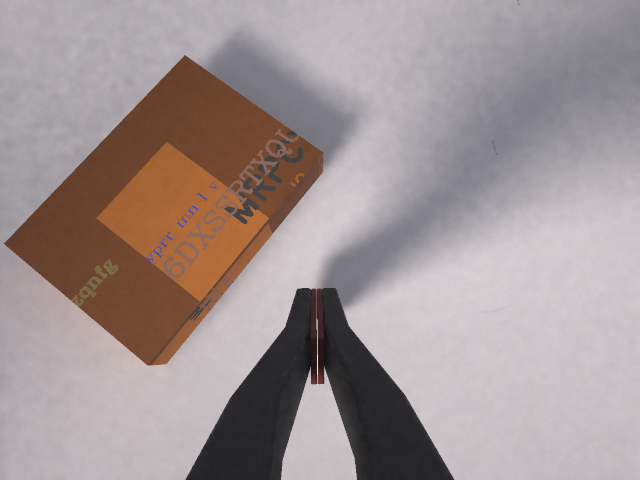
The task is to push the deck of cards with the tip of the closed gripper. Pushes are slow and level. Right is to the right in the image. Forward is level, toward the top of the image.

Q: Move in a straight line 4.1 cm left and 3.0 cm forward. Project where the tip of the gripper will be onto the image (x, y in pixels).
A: [193, 217]

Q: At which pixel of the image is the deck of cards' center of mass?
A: [175, 205]

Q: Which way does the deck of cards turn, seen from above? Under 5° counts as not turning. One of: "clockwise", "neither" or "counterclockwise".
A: neither
